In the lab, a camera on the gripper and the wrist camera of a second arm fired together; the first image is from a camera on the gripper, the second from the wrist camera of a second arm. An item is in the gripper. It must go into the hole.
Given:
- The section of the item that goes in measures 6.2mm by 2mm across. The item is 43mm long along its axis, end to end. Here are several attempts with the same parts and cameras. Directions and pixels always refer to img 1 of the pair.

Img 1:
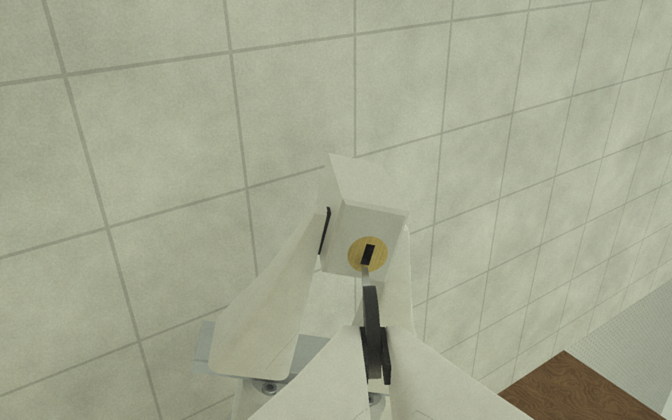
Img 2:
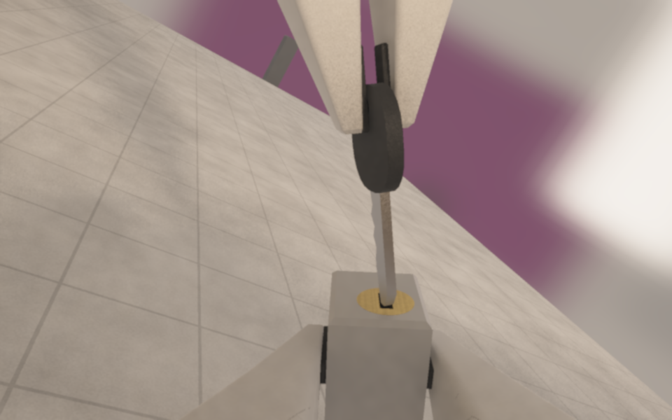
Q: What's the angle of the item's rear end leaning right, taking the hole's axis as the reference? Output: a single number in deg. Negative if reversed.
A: -4
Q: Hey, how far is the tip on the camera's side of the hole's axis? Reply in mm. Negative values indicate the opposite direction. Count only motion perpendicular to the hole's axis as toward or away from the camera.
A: -3.7
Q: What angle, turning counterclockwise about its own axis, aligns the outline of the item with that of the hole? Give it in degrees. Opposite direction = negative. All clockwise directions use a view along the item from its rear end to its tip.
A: -17
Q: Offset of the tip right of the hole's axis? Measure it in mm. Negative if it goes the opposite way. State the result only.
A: -2.3
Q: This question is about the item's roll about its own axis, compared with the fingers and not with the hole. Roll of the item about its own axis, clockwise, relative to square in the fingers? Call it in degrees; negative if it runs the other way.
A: -4
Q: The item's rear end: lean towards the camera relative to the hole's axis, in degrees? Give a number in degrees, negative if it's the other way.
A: 7
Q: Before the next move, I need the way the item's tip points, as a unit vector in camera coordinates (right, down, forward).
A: [0.00, -0.32, 0.95]
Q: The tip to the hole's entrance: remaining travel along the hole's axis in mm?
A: 1.7 mm

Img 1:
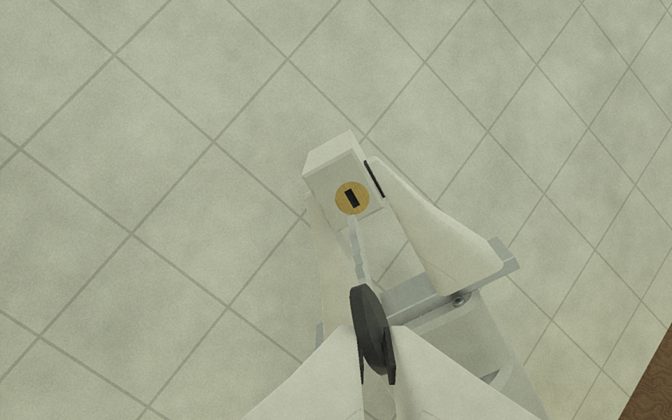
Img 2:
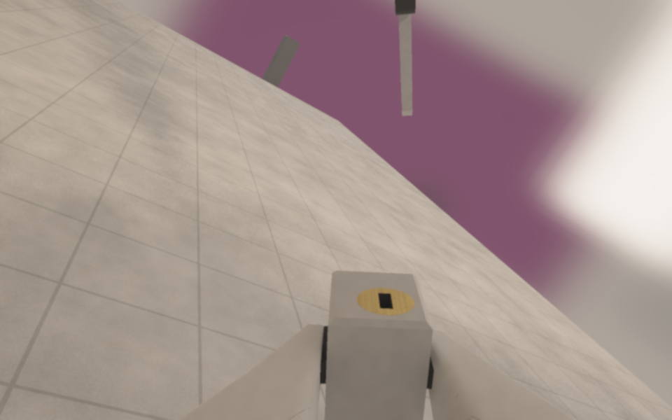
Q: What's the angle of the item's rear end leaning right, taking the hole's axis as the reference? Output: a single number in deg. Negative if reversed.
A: 6
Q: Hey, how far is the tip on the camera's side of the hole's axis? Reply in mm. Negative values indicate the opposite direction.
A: 6.1
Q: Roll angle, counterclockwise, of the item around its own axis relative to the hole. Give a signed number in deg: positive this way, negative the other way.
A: -4
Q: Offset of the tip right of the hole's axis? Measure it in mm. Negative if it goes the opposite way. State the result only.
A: -0.5
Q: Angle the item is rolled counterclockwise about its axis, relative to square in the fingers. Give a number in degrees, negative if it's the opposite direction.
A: 24
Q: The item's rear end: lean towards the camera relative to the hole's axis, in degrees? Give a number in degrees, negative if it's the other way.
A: -34
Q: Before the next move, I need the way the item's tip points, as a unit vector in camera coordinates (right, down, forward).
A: [-0.13, -0.77, 0.62]
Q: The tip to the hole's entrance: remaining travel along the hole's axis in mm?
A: 39.0 mm

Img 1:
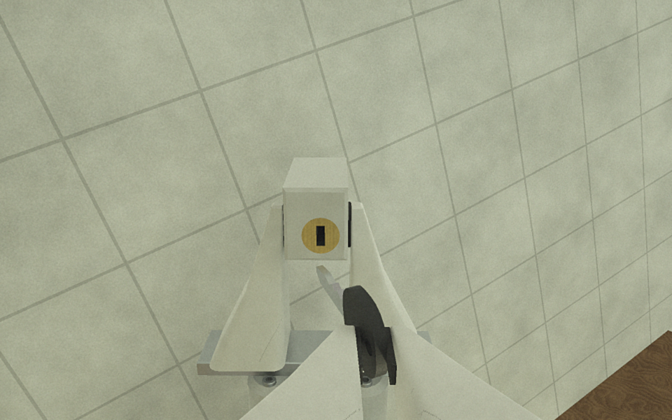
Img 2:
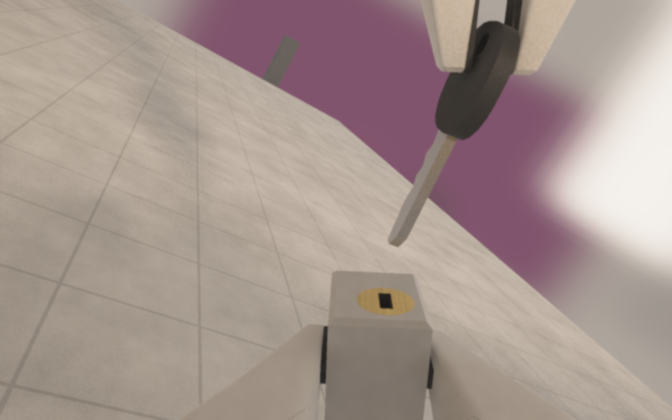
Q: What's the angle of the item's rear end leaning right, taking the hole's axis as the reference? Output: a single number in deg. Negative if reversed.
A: 21
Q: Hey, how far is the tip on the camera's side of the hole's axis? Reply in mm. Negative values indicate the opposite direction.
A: -4.5
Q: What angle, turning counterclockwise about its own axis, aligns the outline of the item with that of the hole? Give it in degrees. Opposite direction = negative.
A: -5
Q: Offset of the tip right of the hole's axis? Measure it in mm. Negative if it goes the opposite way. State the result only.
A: 0.5
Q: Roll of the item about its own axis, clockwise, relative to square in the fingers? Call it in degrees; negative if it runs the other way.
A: -5
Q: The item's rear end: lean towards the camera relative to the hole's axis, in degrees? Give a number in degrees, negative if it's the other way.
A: -1
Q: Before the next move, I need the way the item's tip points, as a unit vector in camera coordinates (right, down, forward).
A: [-0.34, -0.34, 0.88]
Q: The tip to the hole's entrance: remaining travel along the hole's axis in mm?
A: 14.8 mm

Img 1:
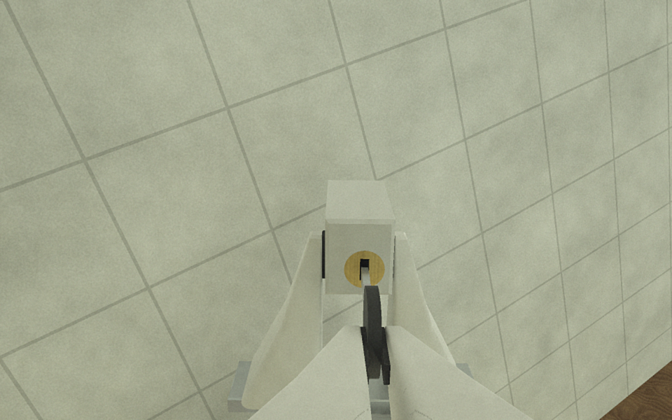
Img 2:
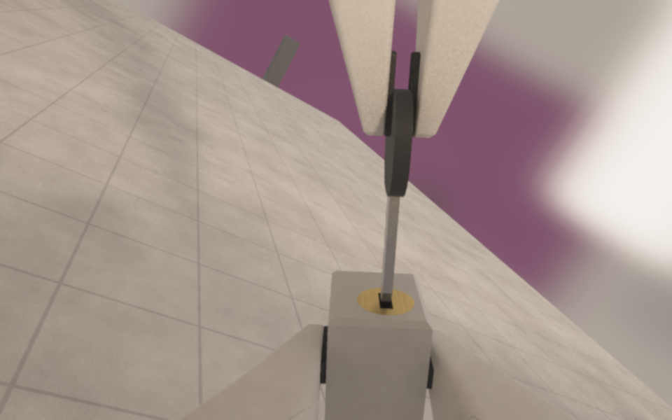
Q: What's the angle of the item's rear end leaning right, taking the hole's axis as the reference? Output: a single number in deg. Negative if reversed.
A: 0
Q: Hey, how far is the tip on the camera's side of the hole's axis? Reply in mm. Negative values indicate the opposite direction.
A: 0.0
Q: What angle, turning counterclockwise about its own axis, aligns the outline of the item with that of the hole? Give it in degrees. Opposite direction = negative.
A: 0
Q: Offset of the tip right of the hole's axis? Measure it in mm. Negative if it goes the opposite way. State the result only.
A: 0.0
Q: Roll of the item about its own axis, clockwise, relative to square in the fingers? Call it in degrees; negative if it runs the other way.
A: 0
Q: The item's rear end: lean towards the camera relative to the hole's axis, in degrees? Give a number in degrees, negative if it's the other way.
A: 0
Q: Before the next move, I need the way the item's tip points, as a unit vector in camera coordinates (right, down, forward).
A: [0.00, -0.32, 0.95]
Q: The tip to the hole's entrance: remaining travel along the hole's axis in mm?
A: 0.4 mm
